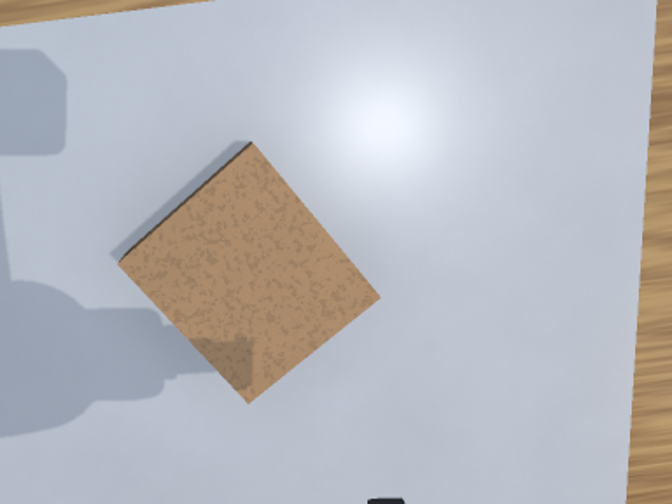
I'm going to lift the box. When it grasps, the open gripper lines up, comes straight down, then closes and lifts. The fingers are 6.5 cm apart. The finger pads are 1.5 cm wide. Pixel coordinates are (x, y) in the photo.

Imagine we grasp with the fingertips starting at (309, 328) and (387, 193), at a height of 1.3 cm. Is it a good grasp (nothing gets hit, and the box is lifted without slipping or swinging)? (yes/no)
no
